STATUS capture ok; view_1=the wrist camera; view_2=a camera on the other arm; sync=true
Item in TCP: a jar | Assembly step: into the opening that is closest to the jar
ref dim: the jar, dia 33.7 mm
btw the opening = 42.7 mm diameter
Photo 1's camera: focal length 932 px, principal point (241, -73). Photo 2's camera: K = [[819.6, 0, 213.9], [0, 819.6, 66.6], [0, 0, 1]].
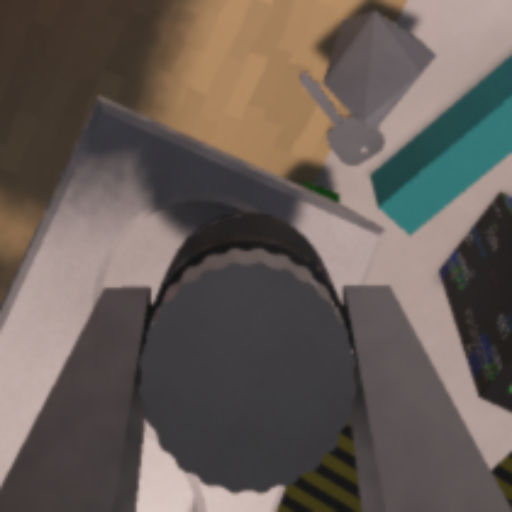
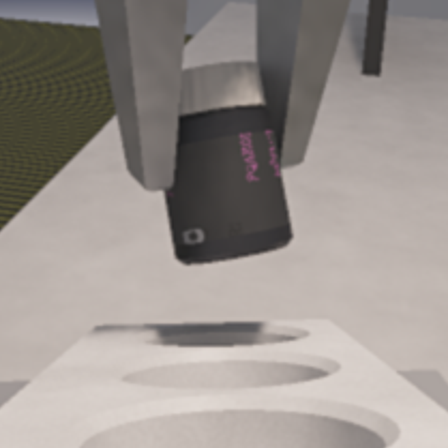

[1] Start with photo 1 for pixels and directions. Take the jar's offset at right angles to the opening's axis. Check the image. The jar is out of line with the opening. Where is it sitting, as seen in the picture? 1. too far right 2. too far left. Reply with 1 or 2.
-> 1

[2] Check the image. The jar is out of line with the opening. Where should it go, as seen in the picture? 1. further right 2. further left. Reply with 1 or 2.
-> 2

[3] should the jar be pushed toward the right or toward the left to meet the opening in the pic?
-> toward the left

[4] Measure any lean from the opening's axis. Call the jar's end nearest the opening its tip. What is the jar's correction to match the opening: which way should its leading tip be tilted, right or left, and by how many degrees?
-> Left, 9.0 degrees

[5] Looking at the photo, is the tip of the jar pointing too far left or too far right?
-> It's pointing too far right.

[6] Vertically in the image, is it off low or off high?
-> High

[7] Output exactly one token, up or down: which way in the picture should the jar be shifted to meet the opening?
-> down

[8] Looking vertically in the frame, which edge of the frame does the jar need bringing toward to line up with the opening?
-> The bottom edge
